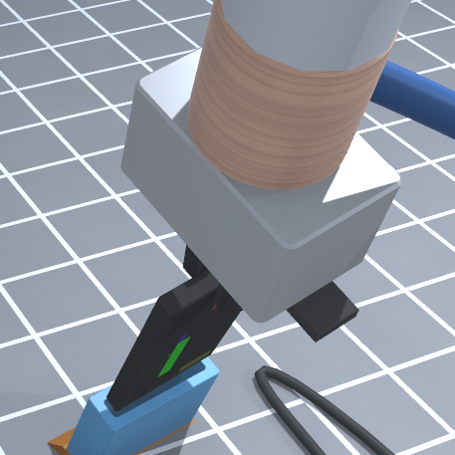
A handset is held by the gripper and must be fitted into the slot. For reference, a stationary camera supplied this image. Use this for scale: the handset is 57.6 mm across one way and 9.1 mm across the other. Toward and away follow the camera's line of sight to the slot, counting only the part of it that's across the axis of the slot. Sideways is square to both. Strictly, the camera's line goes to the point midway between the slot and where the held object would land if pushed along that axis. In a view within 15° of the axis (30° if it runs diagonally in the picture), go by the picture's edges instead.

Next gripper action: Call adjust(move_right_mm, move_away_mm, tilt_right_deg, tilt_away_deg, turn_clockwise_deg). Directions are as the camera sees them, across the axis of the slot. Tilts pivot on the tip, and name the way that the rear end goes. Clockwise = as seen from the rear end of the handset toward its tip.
adjust(0.5, 3.3, -2, 13, 0)

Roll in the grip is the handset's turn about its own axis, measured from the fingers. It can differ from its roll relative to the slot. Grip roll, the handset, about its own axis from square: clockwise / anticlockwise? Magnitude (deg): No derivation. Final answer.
1° clockwise
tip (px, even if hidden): x=159, y=375
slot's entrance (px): x=155, y=384
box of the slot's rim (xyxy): [102, 352, 206, 418]
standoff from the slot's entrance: 13 mm
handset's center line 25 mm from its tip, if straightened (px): x=174, y=346
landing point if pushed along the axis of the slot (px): x=152, y=388
